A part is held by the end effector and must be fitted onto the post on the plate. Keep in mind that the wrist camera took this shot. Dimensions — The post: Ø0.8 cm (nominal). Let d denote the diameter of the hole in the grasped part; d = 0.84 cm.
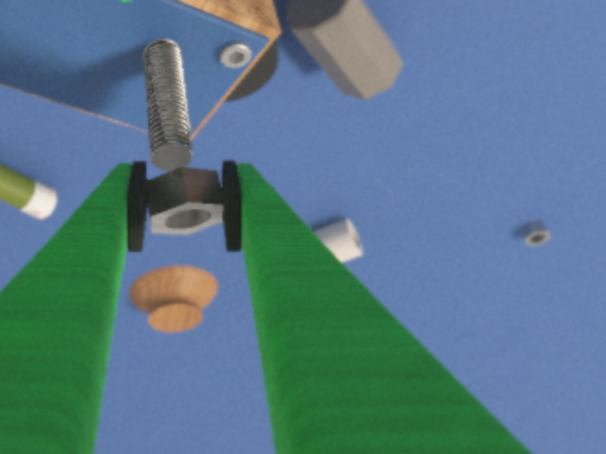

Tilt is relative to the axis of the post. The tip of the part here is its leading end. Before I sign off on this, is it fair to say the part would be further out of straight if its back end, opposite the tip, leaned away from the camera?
Yes
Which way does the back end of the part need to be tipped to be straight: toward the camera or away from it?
The back end needs to be tipped toward the camera.
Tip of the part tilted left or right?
Left
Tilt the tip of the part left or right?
Right
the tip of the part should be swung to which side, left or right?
right
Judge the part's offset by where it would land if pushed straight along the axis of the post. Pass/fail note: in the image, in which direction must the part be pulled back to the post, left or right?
Left
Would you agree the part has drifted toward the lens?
No
